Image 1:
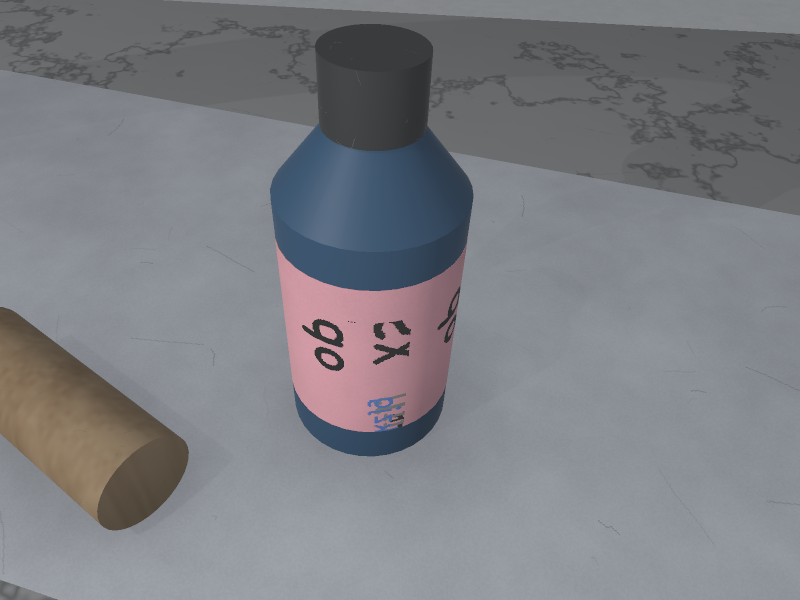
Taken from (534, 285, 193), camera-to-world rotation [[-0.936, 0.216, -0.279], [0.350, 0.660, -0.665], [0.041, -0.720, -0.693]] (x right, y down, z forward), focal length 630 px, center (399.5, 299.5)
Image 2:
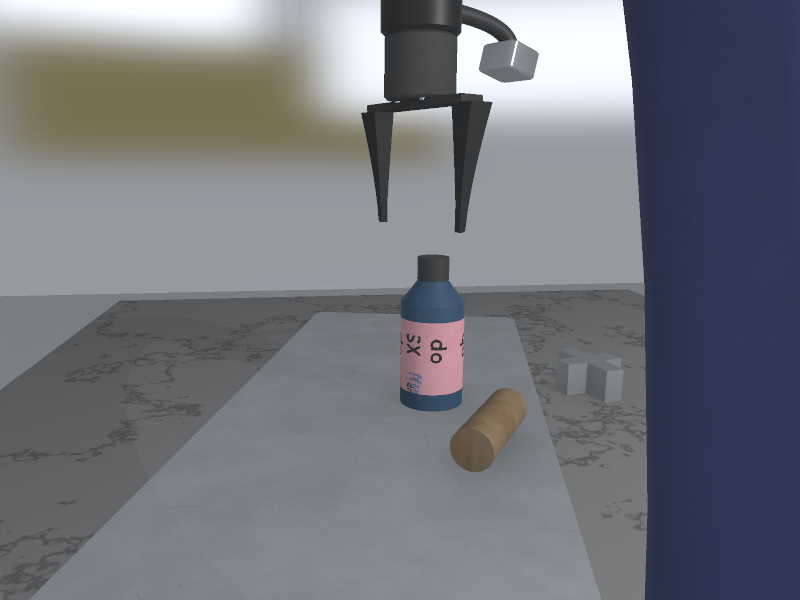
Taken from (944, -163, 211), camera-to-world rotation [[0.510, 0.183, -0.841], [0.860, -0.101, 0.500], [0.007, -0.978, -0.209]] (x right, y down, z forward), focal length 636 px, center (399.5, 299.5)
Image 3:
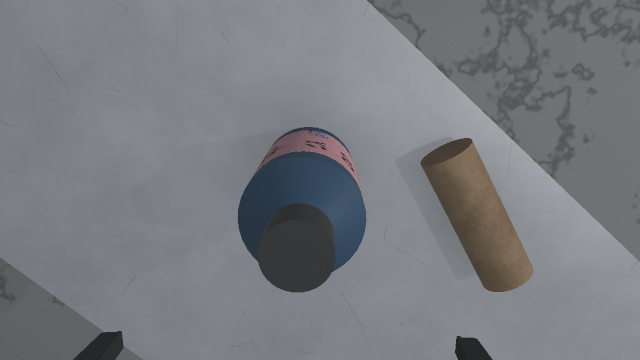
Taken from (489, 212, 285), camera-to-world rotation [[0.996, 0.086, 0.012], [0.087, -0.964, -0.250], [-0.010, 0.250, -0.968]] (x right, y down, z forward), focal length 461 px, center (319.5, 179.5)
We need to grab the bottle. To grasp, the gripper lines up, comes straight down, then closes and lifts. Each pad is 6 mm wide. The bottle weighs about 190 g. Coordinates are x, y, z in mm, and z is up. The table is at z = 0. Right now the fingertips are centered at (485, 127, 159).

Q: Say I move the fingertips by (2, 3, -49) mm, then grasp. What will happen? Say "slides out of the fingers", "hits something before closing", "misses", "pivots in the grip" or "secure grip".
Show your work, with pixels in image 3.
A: Open fingertips: (178, 263) and (429, 266)
Their height above the table: 111 mm
Way in: clear.
The fingers overlap it by 22 mm from their tips.
They meet a corner or a slope.
That's too steep for friction to hold.
Answer: slides out of the fingers

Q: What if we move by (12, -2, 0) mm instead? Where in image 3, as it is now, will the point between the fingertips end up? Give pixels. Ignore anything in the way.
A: (328, 350)

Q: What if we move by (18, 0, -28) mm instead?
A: (344, 300)

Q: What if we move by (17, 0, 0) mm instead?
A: (344, 346)

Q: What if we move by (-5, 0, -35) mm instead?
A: (281, 286)

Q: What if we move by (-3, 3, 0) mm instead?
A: (280, 333)

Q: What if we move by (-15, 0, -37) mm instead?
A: (257, 281)

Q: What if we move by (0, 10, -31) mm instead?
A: (297, 269)
